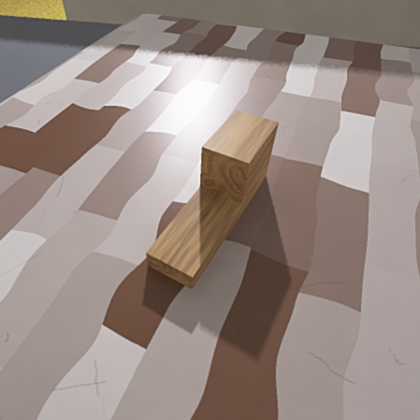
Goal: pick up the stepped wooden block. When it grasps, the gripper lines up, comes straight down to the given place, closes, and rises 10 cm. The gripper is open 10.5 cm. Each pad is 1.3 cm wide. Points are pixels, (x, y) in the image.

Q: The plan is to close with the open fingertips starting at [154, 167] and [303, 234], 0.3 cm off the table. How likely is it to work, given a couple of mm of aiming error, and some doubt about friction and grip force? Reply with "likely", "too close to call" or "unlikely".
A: likely
